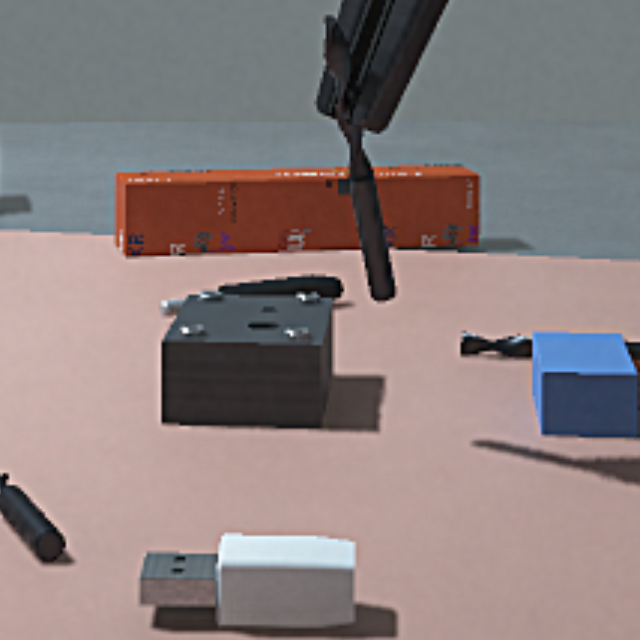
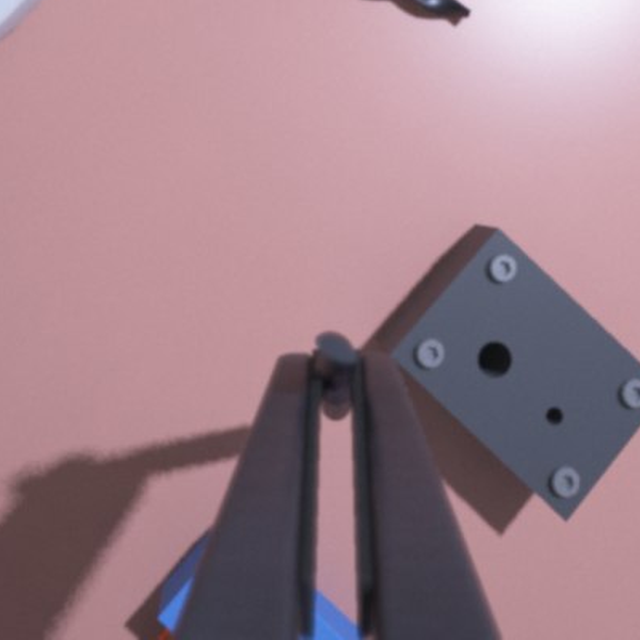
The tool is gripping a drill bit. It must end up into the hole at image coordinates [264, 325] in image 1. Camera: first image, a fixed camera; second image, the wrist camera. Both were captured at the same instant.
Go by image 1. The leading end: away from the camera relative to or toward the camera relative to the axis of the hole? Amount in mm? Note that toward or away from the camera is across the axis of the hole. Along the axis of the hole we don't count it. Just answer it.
toward, 21.9 mm

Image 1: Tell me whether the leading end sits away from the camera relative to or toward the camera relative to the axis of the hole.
toward
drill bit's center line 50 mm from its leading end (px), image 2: [336, 363]
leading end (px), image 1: [384, 296]
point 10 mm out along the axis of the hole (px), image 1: [264, 278]
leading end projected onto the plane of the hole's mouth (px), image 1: [383, 351]
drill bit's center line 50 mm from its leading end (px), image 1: [340, 72]

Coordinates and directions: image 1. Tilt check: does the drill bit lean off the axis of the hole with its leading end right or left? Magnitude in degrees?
right, 11 degrees

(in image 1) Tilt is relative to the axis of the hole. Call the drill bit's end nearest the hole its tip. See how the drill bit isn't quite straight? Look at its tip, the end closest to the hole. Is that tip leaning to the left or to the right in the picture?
Right

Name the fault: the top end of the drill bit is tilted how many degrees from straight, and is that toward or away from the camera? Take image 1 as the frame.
18 degrees toward the camera
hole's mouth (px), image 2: [494, 359]
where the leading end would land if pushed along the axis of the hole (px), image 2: [329, 390]
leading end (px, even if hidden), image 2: [336, 405]
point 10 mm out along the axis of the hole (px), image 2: [511, 370]

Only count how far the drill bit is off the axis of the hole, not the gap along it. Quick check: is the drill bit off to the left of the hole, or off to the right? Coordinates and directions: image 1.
It's off to the right.

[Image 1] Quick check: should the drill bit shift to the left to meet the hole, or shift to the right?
It should shift to the left.

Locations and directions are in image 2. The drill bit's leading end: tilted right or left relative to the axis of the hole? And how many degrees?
right, 6 degrees

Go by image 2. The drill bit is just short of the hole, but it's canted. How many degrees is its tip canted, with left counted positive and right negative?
-6°
